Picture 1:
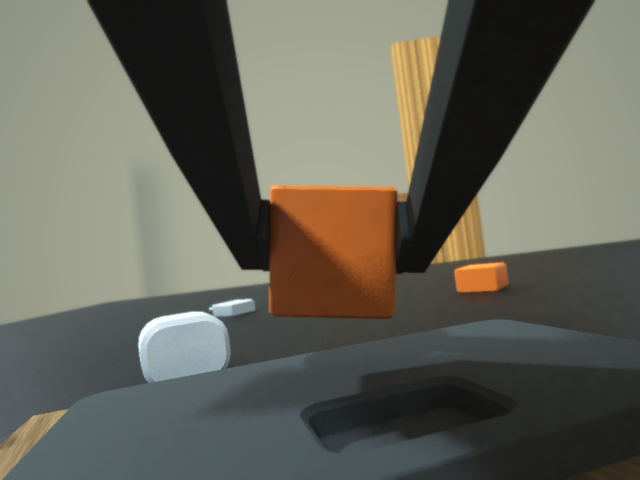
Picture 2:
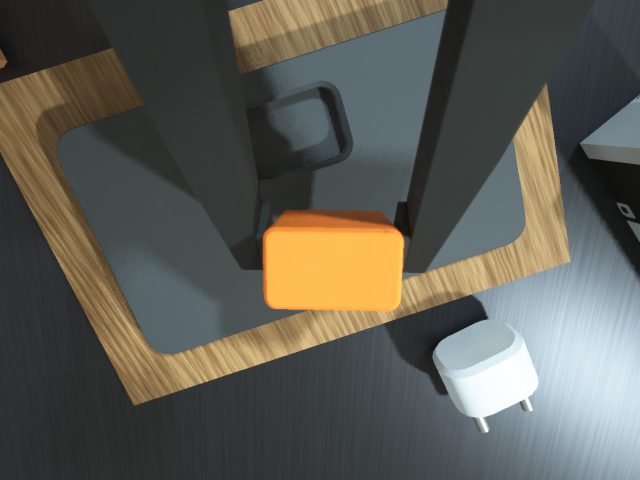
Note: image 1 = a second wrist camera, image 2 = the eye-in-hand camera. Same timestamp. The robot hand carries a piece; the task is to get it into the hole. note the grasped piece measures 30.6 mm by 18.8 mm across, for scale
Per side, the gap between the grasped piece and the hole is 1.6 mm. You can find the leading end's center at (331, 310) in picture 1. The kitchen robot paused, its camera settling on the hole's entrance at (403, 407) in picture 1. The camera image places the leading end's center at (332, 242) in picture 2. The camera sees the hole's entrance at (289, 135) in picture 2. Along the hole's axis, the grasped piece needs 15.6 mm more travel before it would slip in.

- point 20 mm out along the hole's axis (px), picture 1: (389, 300)
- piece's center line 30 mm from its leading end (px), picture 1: (333, 193)
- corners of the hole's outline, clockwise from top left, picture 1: (302, 408), (449, 375), (521, 406), (335, 454)
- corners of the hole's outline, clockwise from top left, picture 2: (223, 116), (332, 81), (352, 153), (248, 187)
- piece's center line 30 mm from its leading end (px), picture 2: (332, 269)
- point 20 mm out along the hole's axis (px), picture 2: (292, 138)
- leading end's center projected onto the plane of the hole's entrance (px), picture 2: (326, 228)
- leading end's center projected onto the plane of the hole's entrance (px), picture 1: (339, 370)
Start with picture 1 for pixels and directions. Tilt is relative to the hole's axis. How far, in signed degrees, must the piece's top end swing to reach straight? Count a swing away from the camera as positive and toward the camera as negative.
+4°
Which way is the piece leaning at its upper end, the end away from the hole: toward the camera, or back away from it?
Toward the camera
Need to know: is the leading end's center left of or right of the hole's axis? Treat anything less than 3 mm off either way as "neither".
left
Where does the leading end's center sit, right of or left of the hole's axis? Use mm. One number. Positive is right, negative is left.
-13
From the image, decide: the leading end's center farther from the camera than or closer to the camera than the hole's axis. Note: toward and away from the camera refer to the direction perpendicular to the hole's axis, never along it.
farther
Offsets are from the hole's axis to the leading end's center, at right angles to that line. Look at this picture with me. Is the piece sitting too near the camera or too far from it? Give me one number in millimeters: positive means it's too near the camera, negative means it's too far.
-29 mm
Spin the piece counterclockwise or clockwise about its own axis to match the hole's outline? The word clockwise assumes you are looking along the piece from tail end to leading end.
counterclockwise
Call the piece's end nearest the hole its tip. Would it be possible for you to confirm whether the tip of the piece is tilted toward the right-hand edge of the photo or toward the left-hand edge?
It is tilted toward the left-hand edge.
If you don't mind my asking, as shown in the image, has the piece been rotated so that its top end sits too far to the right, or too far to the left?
Its top end sits 8° too far to the right.
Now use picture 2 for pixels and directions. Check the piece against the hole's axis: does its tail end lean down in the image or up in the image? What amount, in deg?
up, 5°
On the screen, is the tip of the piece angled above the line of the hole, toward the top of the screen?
No
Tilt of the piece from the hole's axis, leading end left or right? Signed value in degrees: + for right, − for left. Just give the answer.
8
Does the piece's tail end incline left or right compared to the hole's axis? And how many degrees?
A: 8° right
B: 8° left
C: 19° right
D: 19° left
B
